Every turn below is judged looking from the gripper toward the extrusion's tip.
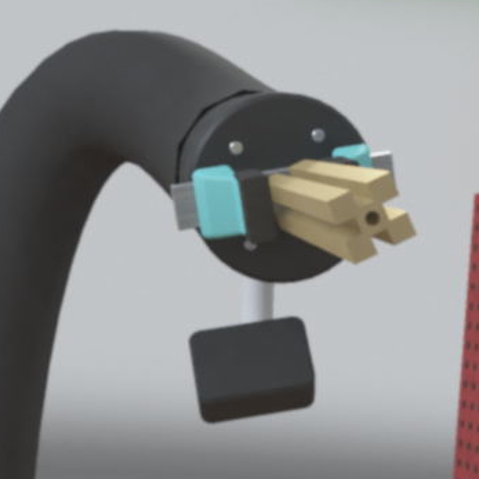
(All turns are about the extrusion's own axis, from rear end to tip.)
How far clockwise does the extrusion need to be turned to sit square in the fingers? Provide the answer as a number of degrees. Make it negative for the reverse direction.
-16
